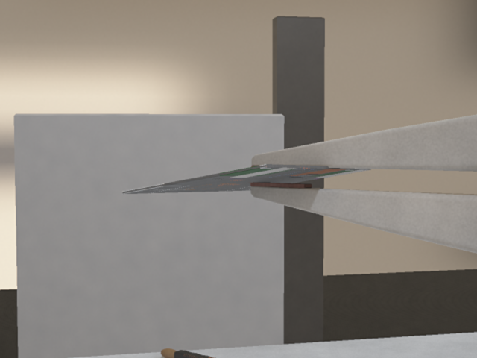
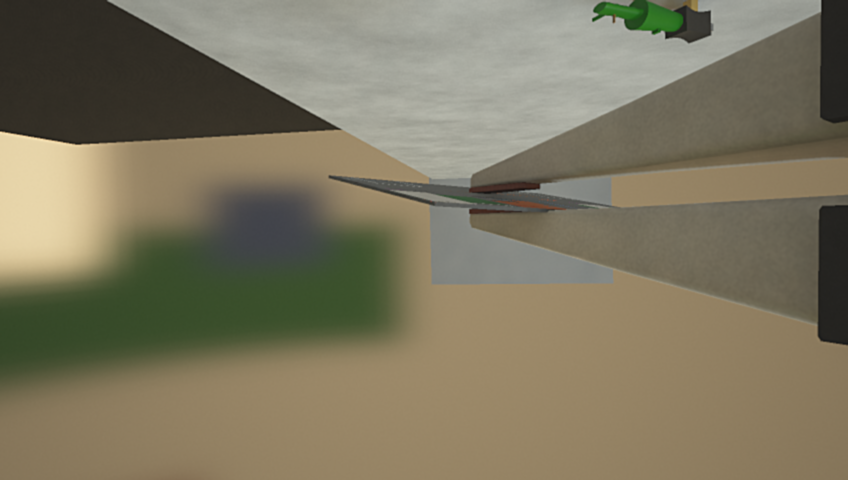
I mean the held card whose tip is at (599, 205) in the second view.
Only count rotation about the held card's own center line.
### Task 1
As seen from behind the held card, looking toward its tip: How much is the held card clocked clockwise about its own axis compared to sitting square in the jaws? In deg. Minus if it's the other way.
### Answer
11
